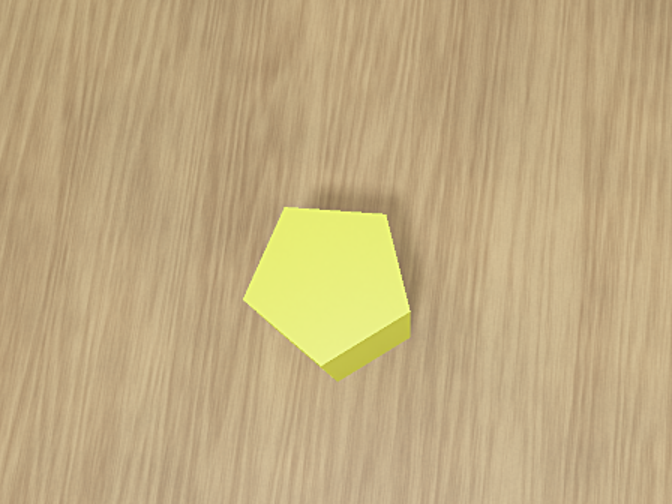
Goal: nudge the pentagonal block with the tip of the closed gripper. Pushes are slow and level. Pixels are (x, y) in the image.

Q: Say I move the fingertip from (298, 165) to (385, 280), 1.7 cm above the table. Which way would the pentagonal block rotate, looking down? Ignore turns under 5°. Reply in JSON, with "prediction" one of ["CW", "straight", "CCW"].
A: {"prediction": "CW"}
